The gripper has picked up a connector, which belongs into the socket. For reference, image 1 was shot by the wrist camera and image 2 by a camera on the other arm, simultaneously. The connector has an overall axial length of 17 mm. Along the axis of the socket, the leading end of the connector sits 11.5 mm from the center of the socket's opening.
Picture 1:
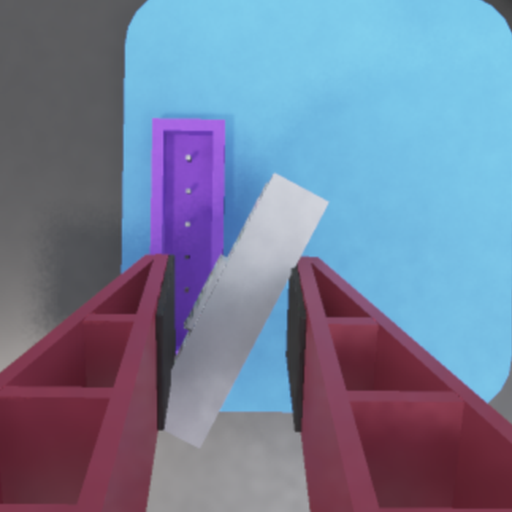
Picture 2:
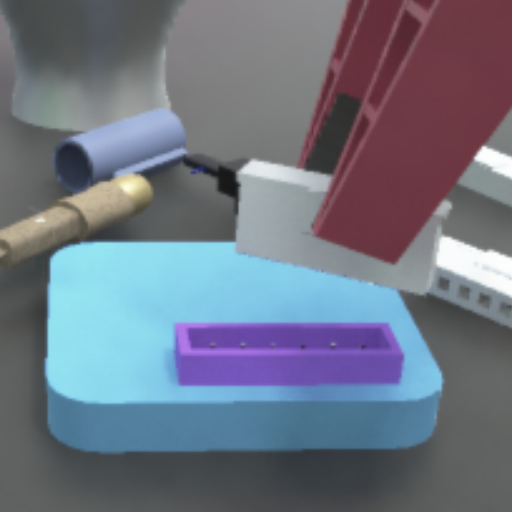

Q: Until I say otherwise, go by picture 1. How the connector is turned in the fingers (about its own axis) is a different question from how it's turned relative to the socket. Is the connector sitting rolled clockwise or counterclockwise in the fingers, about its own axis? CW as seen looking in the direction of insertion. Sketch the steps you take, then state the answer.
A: Across its leading end, its midline runs from [211, 287] to [256, 311]
Square in the fingers, that would run from [208, 299] to [259, 299]
So it's rolled about 27° clockwise
Answer: Clockwise
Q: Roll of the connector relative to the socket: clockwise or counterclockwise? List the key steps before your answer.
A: Across its leading end, its midline runs from [211, 287] to [256, 311]
Matched to the socket, that would run from [208, 299] to [259, 299]
So it's rolled about 27° clockwise
Answer: Clockwise
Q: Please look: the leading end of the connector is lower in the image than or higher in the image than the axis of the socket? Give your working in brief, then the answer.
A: Leading end at [234, 299], socket at [186, 240]
Gap along the axis ≈ 11.5 mm
Pushed straight in, it lands at [233, 294]
Its miss has a component of 54.2 px down in the image
Scale that way ≈ 5.6 px/mm
Offset = 54.2 / 5.6 = 9.7 mm
Answer: Lower
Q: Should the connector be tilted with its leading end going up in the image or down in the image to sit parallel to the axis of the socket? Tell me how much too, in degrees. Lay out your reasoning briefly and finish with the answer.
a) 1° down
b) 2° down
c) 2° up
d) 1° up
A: Leading end at [234, 299]
10 mm back along its center line: [235, 305]
If it were straight, that would be at [234, 304]
The difference has a component of 1.8 px down in the image
At about 6.53 px/mm, that's 1.8 / 6.53 = 0.3 mm
Its back end leans asin(0.3 / 10) = 2° that way, so its leading end points up in the image
Answer: b
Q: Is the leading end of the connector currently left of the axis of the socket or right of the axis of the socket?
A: Right
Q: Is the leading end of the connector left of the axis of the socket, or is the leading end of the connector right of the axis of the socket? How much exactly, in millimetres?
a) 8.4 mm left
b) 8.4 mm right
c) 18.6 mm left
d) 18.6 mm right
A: b
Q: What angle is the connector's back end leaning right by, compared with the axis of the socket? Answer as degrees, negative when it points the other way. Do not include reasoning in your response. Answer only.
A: 1
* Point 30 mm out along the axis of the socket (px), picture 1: [177, 241]
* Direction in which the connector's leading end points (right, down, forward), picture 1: [-0.04, -0.02, 1.00]
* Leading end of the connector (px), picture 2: [334, 266]
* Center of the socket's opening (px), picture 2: [289, 337]
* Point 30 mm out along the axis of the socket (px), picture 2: [302, 194]
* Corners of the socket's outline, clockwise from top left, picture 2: [186, 327], [381, 327], [391, 349], [190, 349]
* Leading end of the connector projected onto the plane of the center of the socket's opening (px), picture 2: [328, 318]
